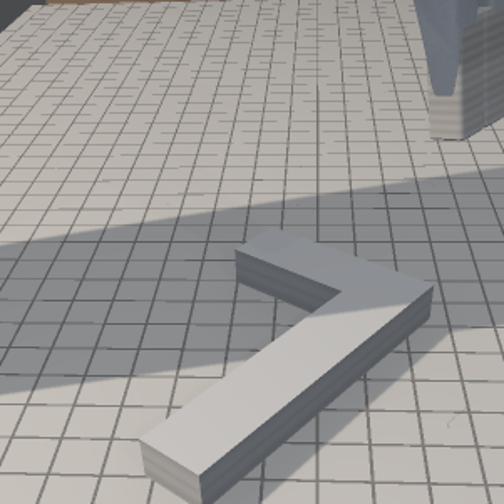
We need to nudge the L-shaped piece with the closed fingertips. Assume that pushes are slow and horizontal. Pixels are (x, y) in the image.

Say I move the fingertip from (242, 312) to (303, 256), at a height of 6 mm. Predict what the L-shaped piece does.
It slides, and turns clockwise by about 15° (seen from above).
